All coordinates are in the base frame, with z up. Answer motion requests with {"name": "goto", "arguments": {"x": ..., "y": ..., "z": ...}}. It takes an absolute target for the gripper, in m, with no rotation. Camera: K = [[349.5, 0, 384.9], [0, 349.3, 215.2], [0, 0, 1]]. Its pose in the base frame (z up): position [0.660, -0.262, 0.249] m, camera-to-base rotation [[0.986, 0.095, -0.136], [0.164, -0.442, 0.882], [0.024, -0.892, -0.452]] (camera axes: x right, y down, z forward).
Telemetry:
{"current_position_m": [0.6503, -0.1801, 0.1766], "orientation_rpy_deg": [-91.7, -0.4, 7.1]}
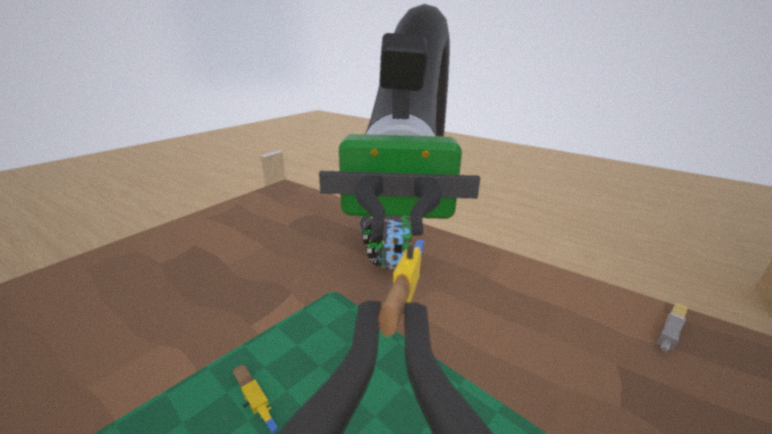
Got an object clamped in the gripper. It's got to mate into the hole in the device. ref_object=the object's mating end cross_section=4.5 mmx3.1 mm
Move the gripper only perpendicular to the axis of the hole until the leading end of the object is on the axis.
{"name": "goto", "arguments": {"x": 0.6403, "y": -0.1815, "z": 0.1729}}
